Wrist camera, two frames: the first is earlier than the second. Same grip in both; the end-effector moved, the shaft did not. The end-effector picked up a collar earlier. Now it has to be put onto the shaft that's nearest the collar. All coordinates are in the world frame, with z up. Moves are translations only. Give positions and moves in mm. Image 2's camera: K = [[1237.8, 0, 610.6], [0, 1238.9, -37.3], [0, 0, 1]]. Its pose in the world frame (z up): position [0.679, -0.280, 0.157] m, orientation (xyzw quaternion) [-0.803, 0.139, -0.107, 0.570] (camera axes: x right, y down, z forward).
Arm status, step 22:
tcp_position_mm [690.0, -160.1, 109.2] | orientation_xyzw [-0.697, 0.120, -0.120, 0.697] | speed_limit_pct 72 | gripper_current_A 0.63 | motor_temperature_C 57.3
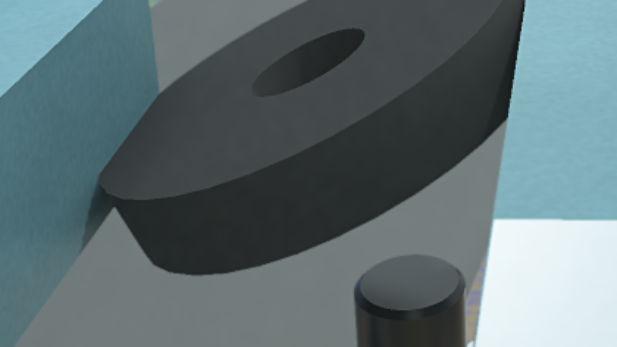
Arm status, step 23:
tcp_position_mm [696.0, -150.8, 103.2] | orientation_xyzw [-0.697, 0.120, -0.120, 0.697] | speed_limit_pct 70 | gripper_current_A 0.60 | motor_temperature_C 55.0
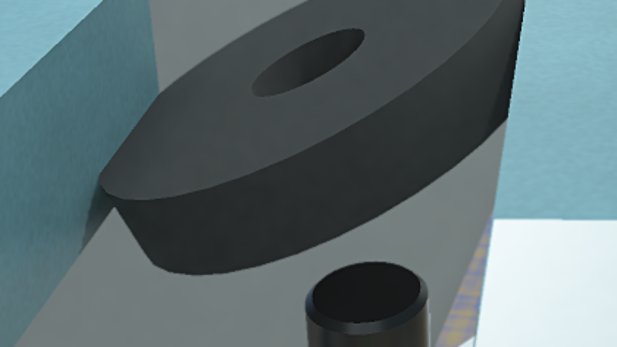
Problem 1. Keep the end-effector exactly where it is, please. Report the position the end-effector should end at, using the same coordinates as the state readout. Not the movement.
[696.0, -150.8, 103.2]
